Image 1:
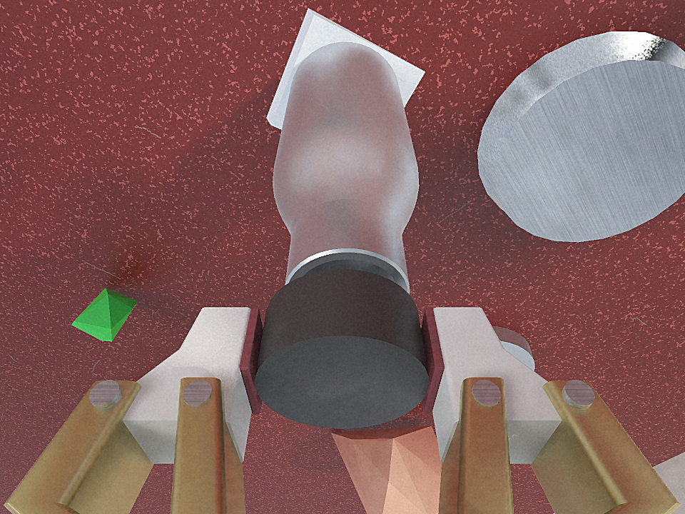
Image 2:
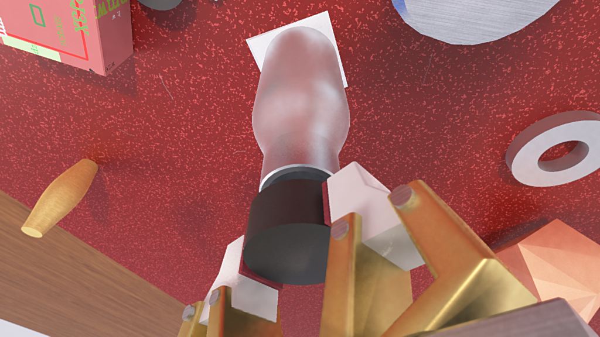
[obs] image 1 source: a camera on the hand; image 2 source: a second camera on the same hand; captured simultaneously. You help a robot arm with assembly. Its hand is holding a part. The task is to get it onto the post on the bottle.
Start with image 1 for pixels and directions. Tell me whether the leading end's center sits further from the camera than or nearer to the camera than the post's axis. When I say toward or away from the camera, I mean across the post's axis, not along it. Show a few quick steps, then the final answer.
Image 1: leading end at (342, 322), post at (347, 296)
Image 2: leading end at (301, 214), post at (301, 196)
Let g be the gap along the axis, d the offset away from image 1's camera, and s the offset to the right in image 1
s ≈ -1.2 mm
In image 1 it looks 5.5 mm out along the axis: 0.75 g + 0.67 d + 0.01 s = 5.5
In image 2 it looks 0.0 mm across the axis (right is positive): 0.71 d + 0.7 s = 0.0
Solving: g = 6.3 mm, d = 1.2 mm
=> further
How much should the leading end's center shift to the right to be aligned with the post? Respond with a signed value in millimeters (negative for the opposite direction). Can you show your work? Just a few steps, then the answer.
Leading end at (342, 322), post at (347, 296)
Gap along the axis ≈ 6.4 mm
Pushed straight on, it lands at (342, 300)
Its miss has a component of 5.0 px to the left
Scale that way ≈ 4.37 px/mm
Offset = 5.0 / 4.37 = 1.1 mm
=> 1.1
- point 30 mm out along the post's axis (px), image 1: (348, 422)
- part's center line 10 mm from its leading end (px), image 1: (342, 361)
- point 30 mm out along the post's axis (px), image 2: (301, 280)
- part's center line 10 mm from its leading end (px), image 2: (301, 240)
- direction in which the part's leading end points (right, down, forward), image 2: [0.00, -0.68, 0.73]
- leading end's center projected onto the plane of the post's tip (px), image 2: (301, 199)
